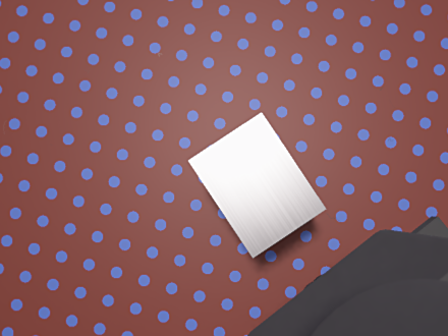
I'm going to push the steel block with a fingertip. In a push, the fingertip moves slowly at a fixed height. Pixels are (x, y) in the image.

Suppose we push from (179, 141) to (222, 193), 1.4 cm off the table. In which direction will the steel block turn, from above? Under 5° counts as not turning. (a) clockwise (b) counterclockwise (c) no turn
b
